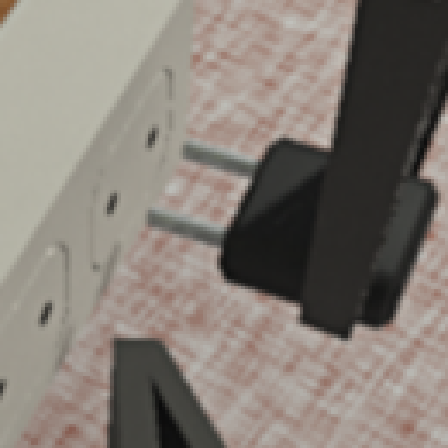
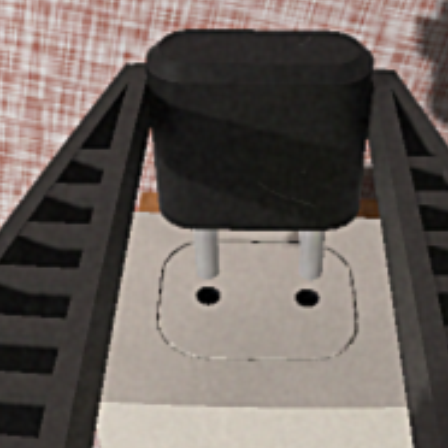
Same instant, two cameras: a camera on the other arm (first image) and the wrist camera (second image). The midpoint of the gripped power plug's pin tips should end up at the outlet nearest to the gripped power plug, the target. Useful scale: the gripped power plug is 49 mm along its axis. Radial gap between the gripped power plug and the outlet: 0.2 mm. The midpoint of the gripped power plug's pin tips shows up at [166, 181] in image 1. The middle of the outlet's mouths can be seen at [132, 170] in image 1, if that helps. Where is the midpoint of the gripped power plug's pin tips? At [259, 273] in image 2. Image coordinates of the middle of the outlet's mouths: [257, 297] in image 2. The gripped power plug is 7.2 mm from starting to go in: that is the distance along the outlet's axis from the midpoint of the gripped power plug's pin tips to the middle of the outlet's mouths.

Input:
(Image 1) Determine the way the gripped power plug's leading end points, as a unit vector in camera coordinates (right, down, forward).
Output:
[-0.93, -0.32, 0.20]
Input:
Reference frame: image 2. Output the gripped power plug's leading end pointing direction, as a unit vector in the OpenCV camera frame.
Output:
[-0.03, 0.80, 0.60]
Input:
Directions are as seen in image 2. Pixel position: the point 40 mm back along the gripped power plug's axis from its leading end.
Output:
[259, 97]
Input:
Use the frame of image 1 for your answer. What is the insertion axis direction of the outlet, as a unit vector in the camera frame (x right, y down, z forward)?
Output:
[-0.91, -0.34, 0.23]
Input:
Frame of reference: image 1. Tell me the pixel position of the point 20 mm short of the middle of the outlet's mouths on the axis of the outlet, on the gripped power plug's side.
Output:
[229, 202]
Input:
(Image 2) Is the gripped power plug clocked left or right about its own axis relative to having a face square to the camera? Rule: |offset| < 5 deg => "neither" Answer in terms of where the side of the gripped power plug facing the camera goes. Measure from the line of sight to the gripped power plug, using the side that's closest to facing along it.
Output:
neither
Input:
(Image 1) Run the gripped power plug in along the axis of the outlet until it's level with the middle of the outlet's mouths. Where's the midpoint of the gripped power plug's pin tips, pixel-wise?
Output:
[132, 169]
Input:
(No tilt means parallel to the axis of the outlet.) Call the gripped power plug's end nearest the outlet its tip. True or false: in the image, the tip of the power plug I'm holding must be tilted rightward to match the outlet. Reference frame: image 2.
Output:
False
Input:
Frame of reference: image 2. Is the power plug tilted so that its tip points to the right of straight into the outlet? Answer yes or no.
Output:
yes
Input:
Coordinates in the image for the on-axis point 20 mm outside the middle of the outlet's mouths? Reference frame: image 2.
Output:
[262, 223]
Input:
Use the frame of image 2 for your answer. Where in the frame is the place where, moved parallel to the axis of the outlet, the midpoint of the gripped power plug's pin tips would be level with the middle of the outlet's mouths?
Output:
[257, 297]
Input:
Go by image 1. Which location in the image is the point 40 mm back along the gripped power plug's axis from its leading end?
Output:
[367, 243]
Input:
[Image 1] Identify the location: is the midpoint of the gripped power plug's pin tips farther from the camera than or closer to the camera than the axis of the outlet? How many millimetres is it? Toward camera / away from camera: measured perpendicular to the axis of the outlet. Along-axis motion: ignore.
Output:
closer, 0.2 mm
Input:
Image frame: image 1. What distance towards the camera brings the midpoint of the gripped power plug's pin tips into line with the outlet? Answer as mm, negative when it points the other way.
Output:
-0.2
